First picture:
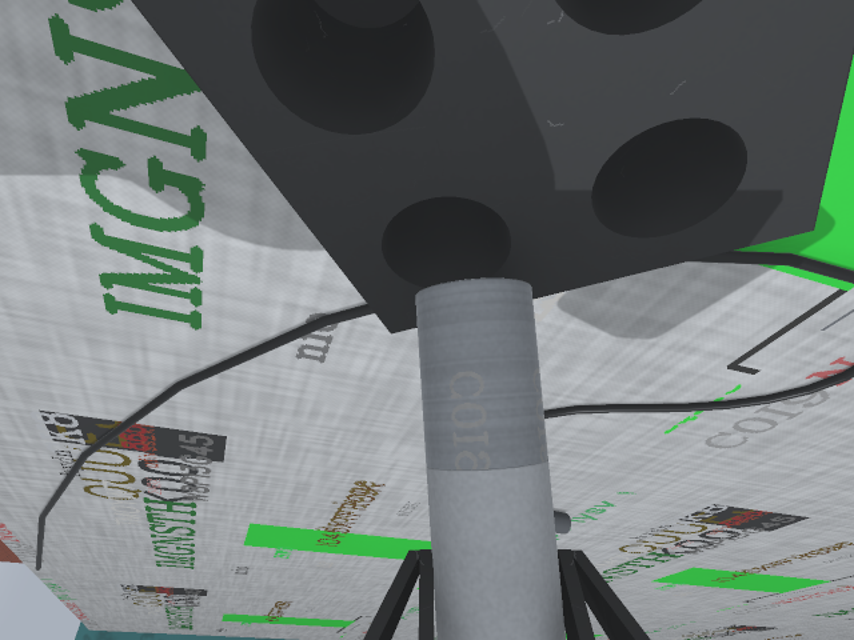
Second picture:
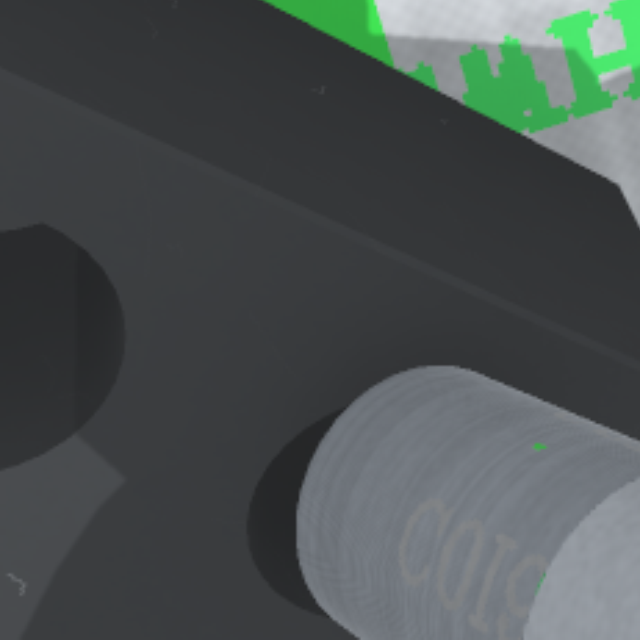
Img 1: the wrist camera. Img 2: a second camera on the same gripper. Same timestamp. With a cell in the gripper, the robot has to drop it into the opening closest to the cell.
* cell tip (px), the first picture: (472, 290)
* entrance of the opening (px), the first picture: (446, 247)
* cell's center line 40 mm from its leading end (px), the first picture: (494, 555)
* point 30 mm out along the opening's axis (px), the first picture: (451, 418)
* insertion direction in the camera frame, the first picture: [0.00, -0.79, 0.61]
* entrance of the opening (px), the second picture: (393, 510)
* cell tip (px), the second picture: (417, 499)
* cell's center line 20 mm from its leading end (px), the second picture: (588, 596)
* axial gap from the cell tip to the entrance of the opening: 5.6 mm
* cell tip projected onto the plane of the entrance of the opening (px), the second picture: (405, 445)
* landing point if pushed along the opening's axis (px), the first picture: (471, 264)
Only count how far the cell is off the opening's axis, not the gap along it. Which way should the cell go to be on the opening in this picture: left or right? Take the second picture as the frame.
left
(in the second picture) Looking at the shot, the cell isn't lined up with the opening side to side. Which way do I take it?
Left
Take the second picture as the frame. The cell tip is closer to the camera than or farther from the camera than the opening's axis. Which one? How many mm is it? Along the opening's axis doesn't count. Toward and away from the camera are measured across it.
closer, 5.4 mm
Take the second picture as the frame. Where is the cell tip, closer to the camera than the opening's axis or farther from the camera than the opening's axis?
closer
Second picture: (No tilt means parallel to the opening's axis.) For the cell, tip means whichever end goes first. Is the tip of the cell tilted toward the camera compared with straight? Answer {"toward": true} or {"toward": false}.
{"toward": false}
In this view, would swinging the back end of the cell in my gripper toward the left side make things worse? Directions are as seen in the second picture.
No
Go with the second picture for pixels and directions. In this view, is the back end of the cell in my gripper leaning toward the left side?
No
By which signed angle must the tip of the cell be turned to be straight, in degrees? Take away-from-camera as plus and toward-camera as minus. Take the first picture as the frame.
+29.0°
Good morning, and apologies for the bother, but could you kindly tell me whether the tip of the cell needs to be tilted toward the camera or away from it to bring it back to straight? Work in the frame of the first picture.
Away
